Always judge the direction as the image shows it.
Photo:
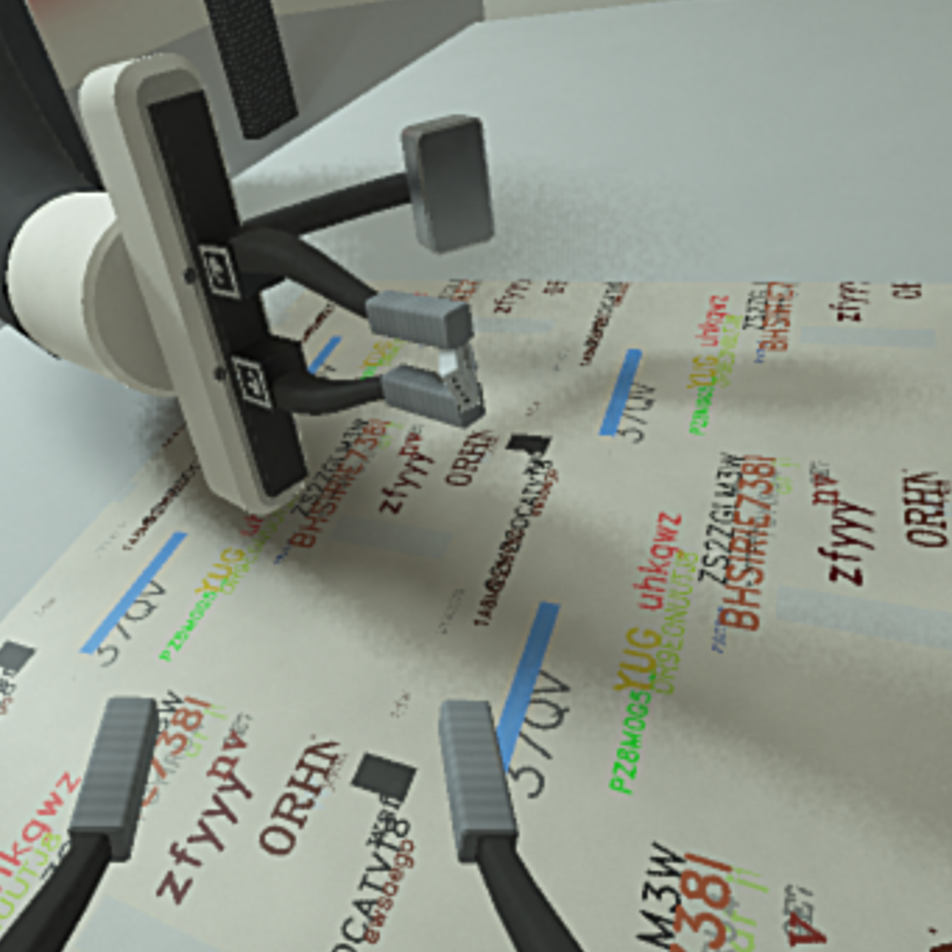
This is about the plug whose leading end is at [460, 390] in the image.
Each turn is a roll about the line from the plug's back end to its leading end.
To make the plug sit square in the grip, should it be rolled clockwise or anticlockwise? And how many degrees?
Clockwise, 21 deg
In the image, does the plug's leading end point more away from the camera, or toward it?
Toward
